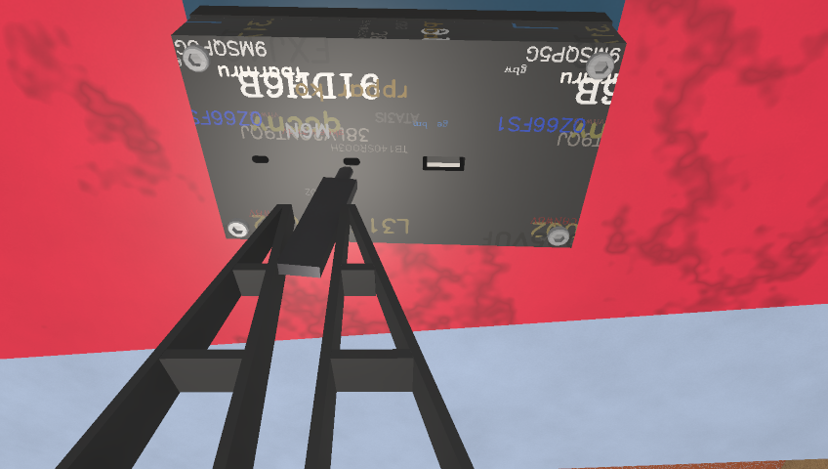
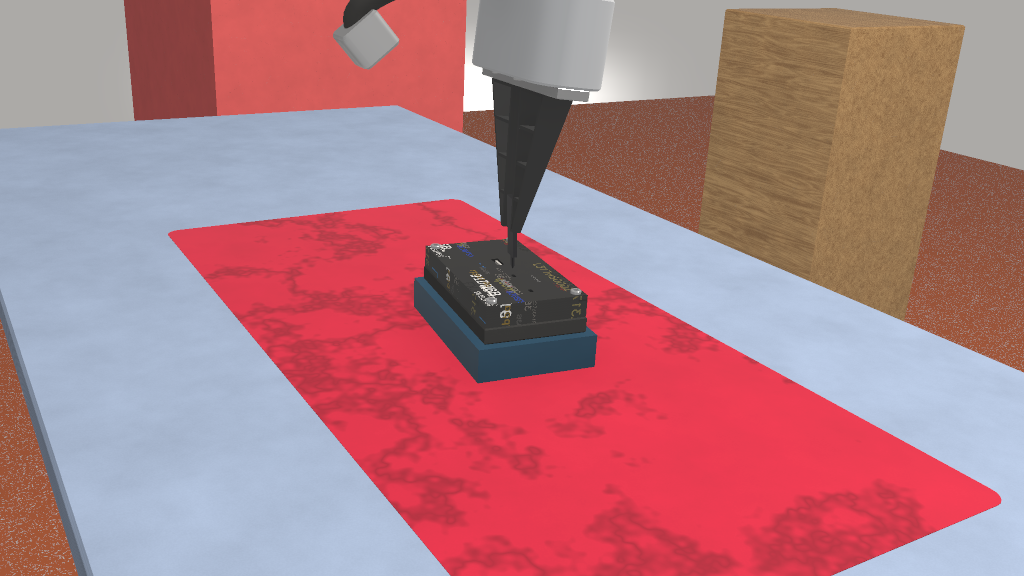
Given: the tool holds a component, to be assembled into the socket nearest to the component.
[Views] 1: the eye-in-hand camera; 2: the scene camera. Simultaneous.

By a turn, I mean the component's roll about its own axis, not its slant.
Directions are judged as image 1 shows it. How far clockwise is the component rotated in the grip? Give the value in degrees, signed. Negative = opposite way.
0.4
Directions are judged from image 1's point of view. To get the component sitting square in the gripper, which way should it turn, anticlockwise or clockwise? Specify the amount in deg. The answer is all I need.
Anticlockwise, 0.4°
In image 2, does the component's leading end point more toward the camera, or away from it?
Away
